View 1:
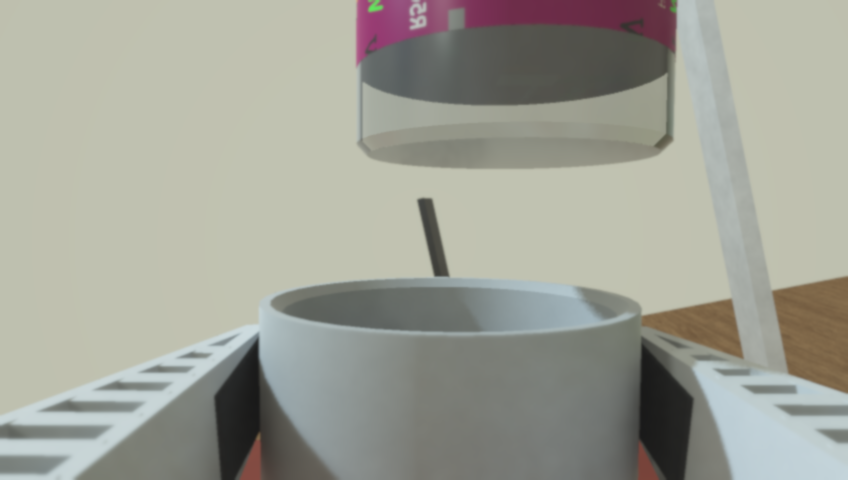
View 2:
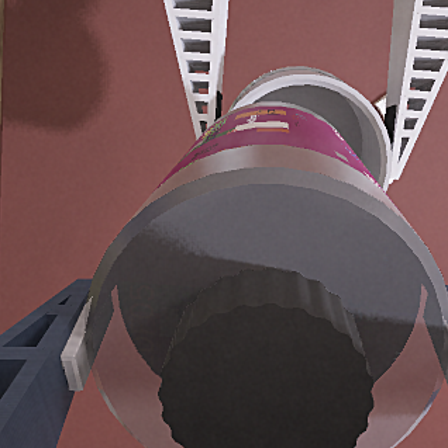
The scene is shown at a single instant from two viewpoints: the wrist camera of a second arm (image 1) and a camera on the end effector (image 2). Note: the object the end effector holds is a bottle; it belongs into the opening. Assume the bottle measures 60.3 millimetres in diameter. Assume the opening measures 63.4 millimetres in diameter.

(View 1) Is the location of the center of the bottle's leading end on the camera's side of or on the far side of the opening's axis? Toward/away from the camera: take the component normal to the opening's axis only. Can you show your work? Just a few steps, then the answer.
View 1: leading end at (508, 157), opening at (447, 297)
View 2: leading end at (270, 188), opening at (302, 167)
Let g be the gap along the axis, d the offset away from view 1's camera, and s the offset to the right in view 1
s ≈ 11.8 mm
In view 1 it looks 27.8 mm out along the axis: 0.99 g + 0.14 d - 0.01 s = 27.8
In view 2 it looks 4.6 mm out along the axis: 0.21 g + 0.89 d - 0.41 s = 4.6
Solving: g = 27.6 mm, d = 4.1 mm
=> Far side

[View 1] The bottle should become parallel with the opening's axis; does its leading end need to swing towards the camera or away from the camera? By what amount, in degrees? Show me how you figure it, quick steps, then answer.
If it were straight, the bottle would be seen about 96° from end-on
It's seen about 96° from end-on
Its tail end leans 96 - 96 = 0°
=> 0 deg
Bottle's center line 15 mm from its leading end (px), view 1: (509, 81)
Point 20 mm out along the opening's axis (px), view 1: (448, 194)
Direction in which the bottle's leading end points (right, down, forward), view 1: [-0.01, 1.00, 0.04]
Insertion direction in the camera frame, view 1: [0.00, 1.00, 0.04]
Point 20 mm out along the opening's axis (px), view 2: (305, 178)
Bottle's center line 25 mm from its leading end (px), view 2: (270, 209)
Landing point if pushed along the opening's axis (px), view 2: (271, 172)
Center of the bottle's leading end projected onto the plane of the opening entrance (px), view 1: (507, 295)
